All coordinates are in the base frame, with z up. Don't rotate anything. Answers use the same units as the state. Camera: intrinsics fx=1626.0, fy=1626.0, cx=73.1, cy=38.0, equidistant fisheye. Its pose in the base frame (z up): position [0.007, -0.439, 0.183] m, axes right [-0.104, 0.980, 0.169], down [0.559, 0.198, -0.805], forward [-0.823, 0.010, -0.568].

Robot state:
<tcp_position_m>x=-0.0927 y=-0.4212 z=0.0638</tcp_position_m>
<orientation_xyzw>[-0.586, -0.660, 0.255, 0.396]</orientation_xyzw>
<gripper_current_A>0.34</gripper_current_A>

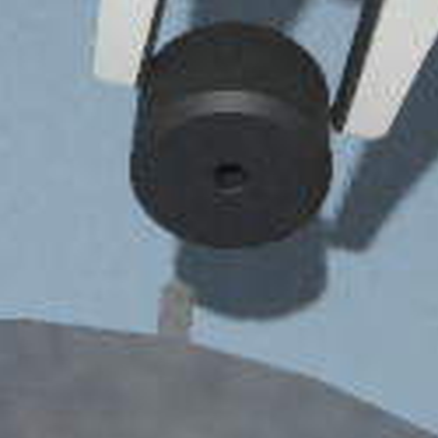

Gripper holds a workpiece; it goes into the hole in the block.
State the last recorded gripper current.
0.34 A

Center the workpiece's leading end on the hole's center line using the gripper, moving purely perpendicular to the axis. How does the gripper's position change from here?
x=0.0000 y=0.0049 z=0.0015

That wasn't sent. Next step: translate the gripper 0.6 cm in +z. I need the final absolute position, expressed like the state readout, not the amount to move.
x=-0.0927 y=-0.4212 z=0.0698
